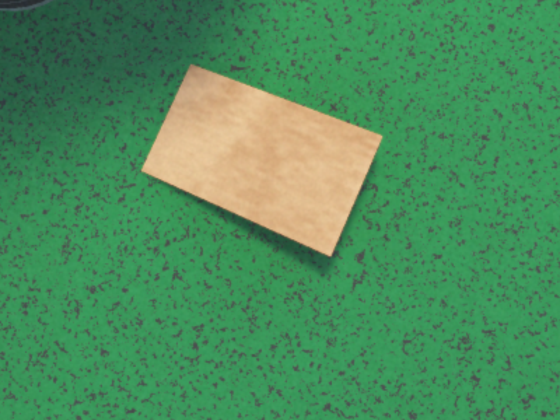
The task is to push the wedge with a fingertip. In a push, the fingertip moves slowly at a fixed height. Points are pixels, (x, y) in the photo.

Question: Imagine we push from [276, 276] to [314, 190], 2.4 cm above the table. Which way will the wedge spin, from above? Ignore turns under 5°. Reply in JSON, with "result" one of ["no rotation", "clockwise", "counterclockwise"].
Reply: {"result": "counterclockwise"}
